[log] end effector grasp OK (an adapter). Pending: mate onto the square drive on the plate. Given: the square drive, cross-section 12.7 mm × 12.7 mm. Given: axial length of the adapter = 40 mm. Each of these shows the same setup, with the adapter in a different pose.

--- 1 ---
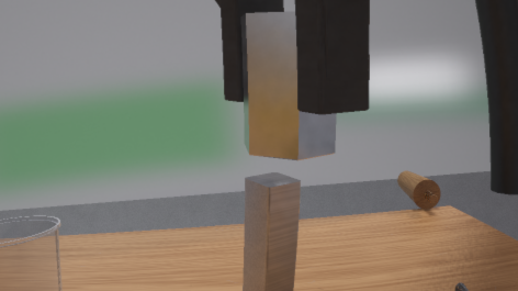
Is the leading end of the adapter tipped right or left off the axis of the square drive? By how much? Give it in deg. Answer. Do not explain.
0°

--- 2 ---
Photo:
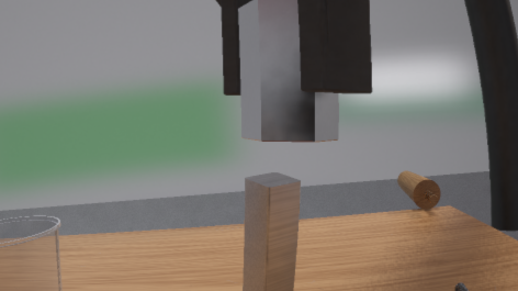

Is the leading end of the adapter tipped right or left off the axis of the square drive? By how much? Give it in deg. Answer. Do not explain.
Right, 1°

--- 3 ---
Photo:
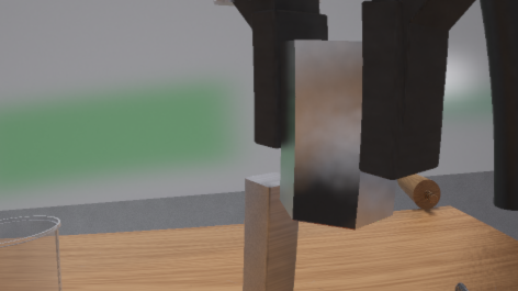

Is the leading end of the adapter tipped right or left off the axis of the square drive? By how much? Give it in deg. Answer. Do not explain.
0°

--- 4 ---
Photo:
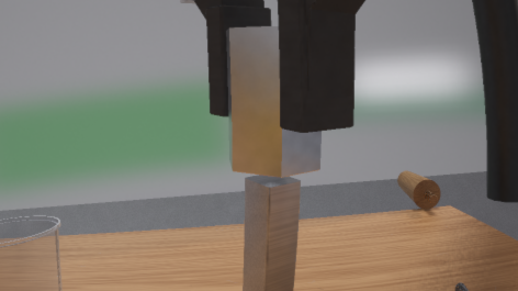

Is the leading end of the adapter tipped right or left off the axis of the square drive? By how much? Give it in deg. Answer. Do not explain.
0°
